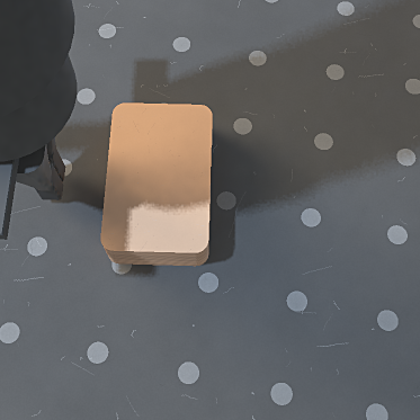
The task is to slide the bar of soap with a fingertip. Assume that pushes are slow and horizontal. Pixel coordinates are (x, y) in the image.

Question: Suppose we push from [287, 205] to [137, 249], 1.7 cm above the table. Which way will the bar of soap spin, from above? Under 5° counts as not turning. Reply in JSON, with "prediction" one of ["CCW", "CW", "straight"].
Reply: {"prediction": "CW"}
